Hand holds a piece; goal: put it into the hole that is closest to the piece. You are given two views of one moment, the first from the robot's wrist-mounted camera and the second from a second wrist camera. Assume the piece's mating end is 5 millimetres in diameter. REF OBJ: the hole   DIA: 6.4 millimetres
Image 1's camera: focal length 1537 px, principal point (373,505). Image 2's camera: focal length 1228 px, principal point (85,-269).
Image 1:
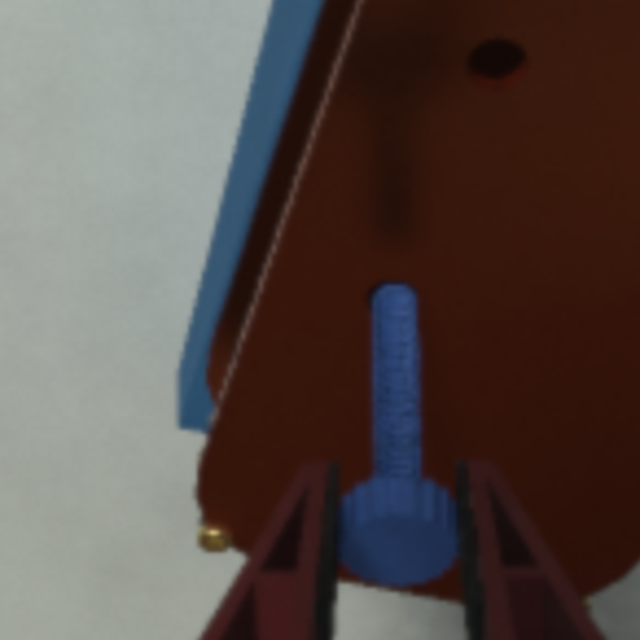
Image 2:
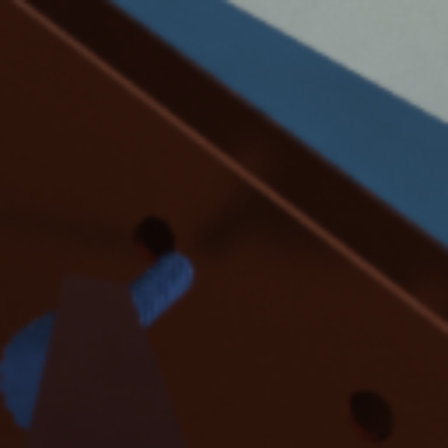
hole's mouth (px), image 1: (392,299)
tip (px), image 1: (394,298)
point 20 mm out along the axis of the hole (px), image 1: (394,424)
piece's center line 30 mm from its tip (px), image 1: (397,502)
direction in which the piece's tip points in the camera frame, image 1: [0.00, -0.78, 0.63]
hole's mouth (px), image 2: (154,239)
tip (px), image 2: (176,271)
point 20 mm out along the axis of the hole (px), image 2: (91,289)
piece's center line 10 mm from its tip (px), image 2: (145,298)
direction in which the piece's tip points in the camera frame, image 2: [0.44, 0.06, 0.89]
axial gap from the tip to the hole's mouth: 6.0 mm
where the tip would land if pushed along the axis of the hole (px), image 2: (192,256)
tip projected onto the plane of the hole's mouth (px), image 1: (394,262)
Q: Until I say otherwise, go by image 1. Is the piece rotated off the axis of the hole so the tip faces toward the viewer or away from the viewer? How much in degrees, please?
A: 0 deg
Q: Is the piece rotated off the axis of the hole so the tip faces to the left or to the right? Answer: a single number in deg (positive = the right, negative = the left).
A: 0
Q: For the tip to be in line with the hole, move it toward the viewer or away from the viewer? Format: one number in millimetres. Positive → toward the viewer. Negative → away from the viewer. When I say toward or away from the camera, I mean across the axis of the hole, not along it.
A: -5.9
